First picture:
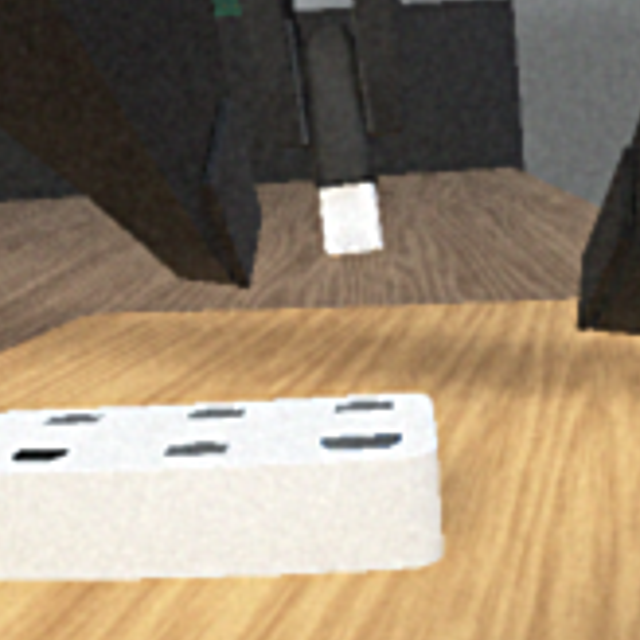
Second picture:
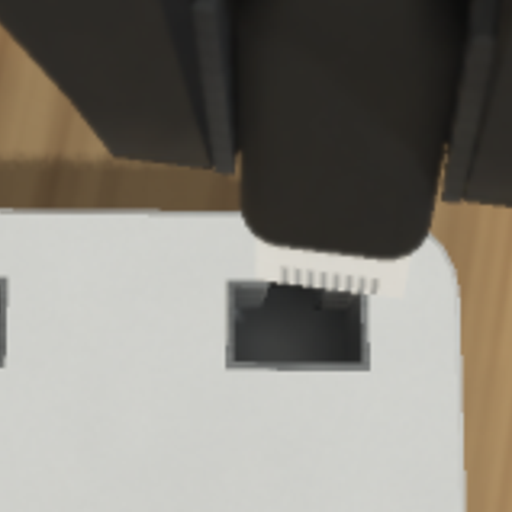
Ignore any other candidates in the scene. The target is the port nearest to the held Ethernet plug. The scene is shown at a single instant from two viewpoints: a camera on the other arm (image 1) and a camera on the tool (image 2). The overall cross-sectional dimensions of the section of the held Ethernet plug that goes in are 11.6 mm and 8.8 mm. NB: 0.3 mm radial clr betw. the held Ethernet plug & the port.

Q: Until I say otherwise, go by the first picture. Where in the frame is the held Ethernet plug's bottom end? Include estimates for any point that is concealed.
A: [355, 251]
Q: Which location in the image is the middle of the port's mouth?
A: [364, 406]
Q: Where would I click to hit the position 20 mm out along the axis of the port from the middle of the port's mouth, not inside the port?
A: [358, 322]
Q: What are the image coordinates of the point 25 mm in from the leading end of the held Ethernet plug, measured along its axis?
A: [342, 143]
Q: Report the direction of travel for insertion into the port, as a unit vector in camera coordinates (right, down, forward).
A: [0.07, 0.99, 0.08]
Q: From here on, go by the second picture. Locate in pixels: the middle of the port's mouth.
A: [297, 325]
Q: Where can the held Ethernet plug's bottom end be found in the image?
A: [334, 251]
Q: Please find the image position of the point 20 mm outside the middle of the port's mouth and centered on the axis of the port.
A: [314, 294]
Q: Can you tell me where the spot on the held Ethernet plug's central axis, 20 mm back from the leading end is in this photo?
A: [342, 149]
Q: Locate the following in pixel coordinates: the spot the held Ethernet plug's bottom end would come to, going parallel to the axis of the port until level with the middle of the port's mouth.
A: [300, 314]
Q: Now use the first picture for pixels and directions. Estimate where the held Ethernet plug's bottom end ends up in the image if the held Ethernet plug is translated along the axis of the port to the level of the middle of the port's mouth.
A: [365, 405]
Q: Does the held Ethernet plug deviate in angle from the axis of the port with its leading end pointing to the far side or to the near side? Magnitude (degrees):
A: 11° to the near side
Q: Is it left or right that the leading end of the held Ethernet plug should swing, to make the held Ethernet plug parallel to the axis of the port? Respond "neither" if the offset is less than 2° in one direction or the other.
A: Left
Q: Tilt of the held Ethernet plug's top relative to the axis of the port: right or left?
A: Left
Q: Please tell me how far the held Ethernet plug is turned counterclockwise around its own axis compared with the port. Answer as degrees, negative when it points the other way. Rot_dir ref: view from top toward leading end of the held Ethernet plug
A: -8
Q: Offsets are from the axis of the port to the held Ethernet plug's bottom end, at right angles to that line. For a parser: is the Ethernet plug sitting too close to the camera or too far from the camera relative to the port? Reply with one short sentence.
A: It is too far from the camera.
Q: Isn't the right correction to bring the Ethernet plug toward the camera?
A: Yes
